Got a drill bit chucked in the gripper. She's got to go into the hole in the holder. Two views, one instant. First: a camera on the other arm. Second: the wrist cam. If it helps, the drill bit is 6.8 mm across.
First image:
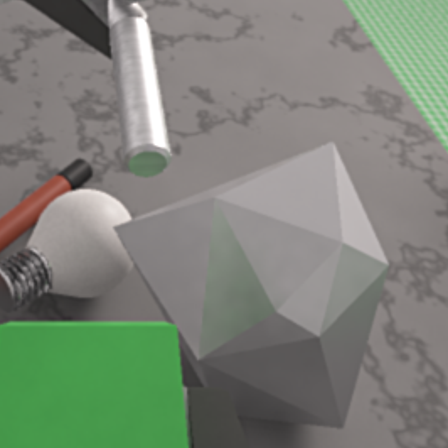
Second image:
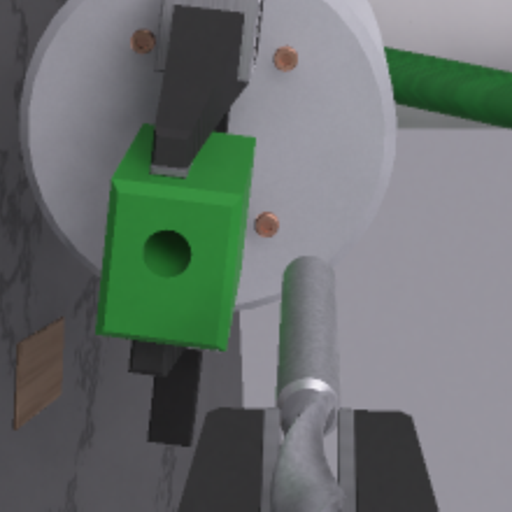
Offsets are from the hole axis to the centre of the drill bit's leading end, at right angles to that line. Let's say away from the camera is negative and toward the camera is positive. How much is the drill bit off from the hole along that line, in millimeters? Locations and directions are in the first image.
+19.6 mm

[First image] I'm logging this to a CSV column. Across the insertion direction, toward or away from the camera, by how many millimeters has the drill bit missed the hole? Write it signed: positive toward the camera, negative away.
19.6

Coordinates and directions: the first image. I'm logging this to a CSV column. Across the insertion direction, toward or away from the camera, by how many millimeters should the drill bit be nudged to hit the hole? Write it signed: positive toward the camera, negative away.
-19.6

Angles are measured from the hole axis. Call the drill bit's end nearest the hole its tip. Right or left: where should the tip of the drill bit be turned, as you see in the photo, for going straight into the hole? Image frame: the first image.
left

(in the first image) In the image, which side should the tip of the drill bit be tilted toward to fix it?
Left

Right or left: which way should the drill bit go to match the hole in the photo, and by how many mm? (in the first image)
Left, 7.4 mm
